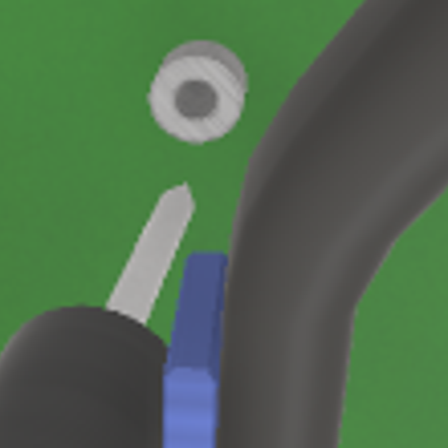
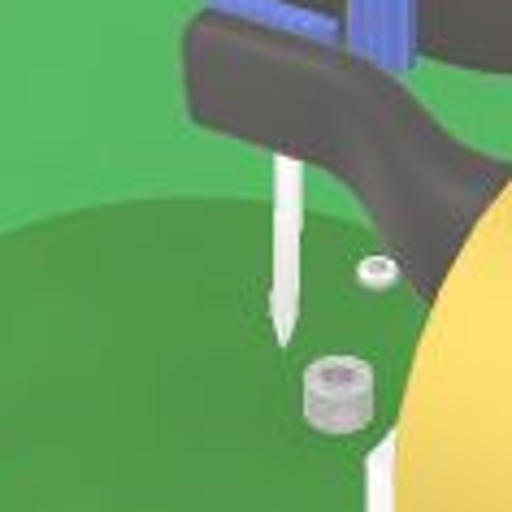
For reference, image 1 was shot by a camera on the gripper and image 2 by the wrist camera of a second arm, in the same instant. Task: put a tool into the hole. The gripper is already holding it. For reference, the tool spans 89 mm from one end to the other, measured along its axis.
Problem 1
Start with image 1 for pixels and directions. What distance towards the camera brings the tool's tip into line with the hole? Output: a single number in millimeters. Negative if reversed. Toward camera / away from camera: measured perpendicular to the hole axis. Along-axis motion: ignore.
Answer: 8

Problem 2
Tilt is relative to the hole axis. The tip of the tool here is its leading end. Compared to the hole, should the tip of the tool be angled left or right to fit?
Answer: Left.
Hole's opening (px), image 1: [195, 101]
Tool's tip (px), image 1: [185, 186]
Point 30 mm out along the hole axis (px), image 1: [142, 252]
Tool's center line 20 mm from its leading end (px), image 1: [137, 288]
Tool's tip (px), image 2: [283, 347]
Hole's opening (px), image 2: [338, 373]
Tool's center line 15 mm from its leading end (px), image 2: [287, 234]
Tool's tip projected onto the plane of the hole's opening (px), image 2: [283, 348]
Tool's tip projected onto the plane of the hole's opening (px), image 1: [185, 185]

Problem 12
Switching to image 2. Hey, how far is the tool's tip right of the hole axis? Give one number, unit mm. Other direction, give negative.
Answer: -6

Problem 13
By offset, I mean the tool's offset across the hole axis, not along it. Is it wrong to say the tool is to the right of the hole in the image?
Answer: Yes
